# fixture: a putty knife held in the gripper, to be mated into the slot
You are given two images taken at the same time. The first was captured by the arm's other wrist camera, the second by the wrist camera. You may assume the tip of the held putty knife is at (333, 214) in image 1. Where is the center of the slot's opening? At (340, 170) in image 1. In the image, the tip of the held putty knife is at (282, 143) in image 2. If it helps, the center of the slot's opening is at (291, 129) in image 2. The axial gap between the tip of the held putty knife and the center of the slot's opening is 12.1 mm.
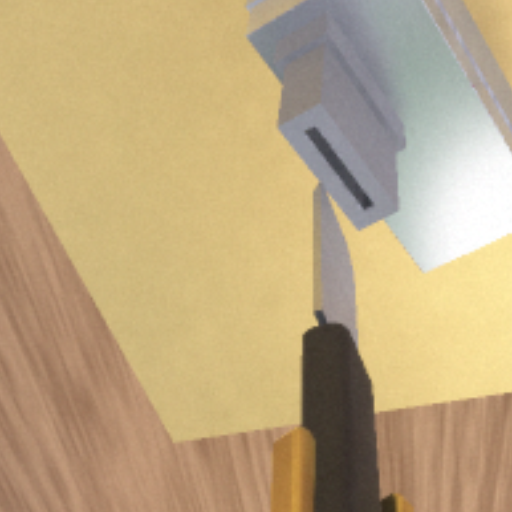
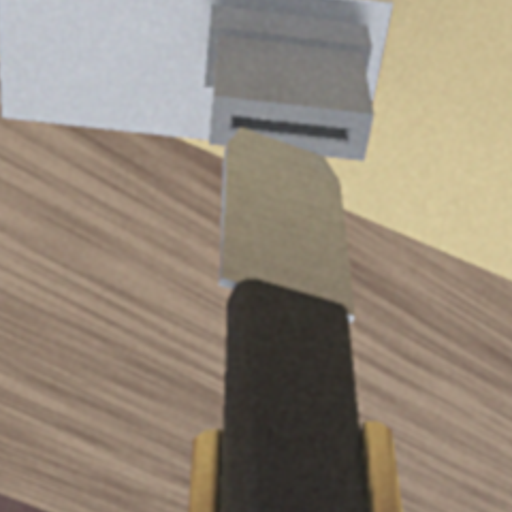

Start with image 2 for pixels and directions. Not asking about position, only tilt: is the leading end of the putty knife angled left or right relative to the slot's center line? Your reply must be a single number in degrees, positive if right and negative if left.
0
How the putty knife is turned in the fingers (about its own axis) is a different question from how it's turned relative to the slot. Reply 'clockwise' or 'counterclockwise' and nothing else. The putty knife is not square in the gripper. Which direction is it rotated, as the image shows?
clockwise
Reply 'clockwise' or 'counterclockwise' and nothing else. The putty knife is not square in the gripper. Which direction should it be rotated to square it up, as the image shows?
counterclockwise
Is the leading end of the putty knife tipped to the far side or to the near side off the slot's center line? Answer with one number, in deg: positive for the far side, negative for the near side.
-3
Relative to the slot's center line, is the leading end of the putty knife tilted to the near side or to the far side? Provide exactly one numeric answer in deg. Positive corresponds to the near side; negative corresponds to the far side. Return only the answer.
3
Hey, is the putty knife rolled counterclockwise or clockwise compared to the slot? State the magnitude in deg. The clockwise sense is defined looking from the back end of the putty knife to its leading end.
Clockwise, 15°
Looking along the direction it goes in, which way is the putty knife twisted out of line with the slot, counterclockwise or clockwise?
It's twisted 15° clockwise out of line.
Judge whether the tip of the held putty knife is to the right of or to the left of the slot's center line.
Left
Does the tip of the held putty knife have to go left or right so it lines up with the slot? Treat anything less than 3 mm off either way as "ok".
ok
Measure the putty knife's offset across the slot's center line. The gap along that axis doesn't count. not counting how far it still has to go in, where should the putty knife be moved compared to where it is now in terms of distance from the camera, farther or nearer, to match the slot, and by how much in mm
farther, 3.8 mm
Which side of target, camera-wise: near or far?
Near.
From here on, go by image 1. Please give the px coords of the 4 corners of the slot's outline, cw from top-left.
(304, 133), (315, 127), (374, 205), (363, 211)
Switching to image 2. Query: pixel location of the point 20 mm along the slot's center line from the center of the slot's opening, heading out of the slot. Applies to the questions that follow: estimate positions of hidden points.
(294, 179)
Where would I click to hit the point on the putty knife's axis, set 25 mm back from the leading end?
(285, 218)
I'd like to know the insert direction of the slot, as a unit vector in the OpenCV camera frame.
[-0.08, -0.62, 0.78]
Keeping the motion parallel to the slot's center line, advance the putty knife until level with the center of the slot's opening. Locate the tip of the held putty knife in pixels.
(281, 114)
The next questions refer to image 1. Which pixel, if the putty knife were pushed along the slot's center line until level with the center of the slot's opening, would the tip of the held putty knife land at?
(334, 185)
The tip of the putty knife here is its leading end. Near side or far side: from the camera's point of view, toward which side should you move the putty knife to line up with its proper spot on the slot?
Near side
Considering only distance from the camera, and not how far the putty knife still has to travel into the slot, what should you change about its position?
Move it closer to the camera
